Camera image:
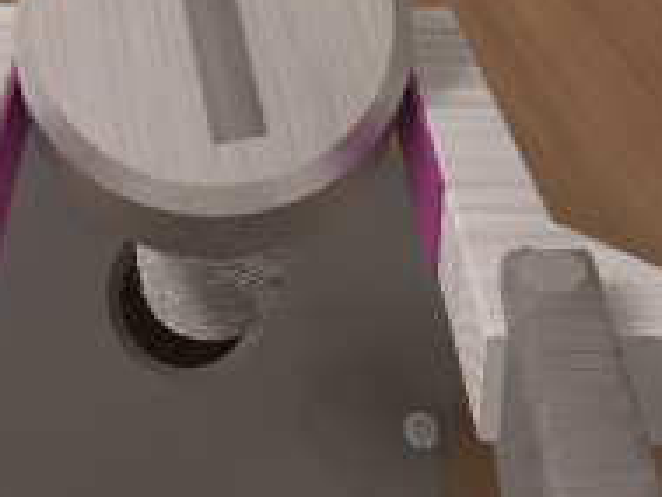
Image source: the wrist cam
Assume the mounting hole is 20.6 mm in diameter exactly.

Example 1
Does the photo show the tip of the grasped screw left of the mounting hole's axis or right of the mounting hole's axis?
Right

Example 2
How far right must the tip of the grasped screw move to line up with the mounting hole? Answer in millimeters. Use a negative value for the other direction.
-2

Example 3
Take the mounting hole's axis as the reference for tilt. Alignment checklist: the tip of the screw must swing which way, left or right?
left

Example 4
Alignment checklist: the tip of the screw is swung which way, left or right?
right

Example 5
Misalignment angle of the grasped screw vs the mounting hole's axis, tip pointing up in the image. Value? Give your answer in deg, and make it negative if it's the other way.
-8

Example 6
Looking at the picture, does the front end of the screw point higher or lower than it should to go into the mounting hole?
lower
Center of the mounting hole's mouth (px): (187, 293)
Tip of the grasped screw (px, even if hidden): (210, 270)

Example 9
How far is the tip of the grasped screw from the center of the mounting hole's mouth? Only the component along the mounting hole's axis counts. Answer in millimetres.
Hard to tell from nearly end-on: probably 9 to 32 mm. A look from the side would settle it.
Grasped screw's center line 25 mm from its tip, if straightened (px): (228, 235)
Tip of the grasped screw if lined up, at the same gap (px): (198, 271)
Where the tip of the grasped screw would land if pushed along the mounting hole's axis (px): (199, 293)
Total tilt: 9°
